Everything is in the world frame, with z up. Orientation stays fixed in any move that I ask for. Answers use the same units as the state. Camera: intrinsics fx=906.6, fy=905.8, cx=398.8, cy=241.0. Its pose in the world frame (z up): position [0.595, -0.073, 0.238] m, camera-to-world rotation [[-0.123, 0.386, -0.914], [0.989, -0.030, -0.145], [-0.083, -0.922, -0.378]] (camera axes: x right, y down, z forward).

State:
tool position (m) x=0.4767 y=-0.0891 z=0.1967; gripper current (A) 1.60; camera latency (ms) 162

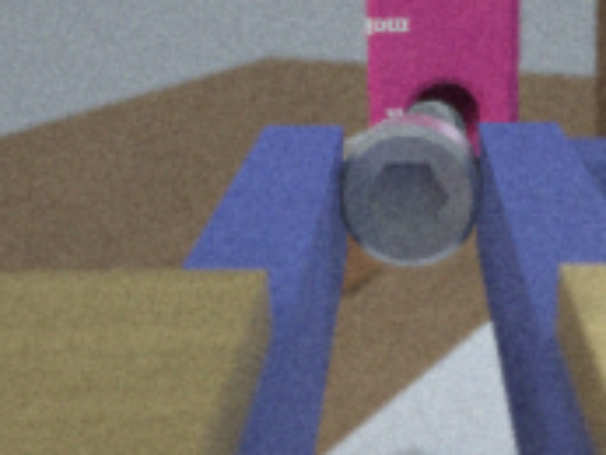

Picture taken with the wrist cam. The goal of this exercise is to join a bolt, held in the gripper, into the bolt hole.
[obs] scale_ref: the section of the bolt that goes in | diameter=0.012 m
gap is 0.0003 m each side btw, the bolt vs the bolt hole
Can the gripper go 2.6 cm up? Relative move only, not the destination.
x=0.0000 y=0.0000 z=0.0260
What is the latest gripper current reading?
1.60 A
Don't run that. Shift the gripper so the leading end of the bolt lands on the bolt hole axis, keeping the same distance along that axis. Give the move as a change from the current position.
x=-0.0003 y=0.0028 z=0.0008
